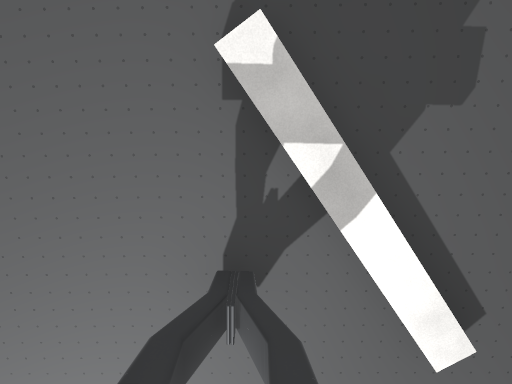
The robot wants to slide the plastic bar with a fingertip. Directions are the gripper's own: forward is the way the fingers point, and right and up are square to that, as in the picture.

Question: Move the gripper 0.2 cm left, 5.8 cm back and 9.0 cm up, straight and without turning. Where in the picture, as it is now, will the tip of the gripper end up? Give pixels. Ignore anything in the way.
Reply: [215, 117]

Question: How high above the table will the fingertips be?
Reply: 6.5 cm

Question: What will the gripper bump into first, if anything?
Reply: Nothing

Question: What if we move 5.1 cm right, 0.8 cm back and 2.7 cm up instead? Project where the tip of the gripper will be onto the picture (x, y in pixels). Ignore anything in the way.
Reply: [340, 250]
